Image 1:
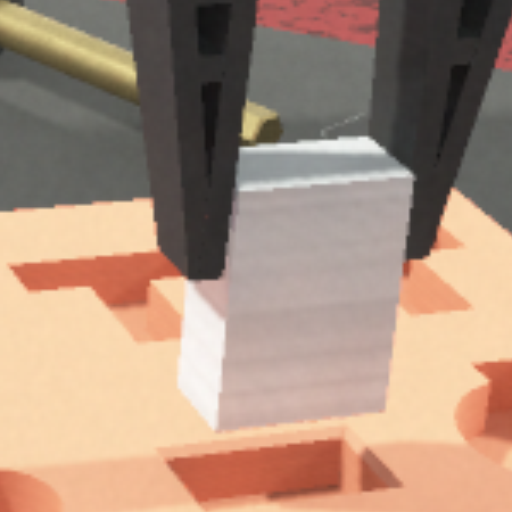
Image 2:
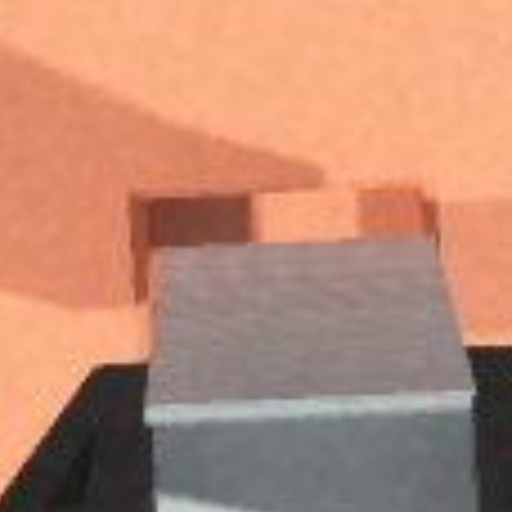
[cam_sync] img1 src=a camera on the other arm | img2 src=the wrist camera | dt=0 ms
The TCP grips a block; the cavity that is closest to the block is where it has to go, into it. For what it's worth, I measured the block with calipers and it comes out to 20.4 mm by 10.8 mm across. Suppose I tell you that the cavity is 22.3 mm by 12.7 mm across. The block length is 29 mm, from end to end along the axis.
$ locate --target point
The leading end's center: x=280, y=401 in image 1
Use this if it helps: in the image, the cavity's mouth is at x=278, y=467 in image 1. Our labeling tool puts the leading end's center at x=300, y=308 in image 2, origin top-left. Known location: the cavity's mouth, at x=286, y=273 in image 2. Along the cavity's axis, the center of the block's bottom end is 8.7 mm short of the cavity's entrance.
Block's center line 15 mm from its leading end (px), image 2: x=307, y=389
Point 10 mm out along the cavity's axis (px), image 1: x=287, y=388
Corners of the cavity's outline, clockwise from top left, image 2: x=141, y=203, x=424, y=189, x=430, y=342, x=150, y=355
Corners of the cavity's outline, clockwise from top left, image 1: x=165, y=451, x=343, y=429, x=393, y=483, x=209, y=506
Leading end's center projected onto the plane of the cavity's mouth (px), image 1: x=273, y=470
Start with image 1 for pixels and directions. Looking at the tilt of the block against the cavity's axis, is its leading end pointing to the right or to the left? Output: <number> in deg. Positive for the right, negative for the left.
0
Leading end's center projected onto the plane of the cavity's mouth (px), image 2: x=297, y=266
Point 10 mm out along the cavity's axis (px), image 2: x=289, y=321
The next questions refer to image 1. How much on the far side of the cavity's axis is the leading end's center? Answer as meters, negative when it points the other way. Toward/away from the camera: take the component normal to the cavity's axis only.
-0.0008
